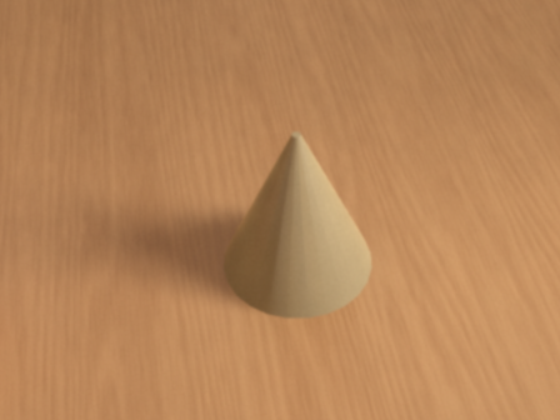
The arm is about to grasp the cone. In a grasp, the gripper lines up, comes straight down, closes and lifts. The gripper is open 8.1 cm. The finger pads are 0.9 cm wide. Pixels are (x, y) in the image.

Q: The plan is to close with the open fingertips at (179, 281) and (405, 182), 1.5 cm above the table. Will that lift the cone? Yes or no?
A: Yes
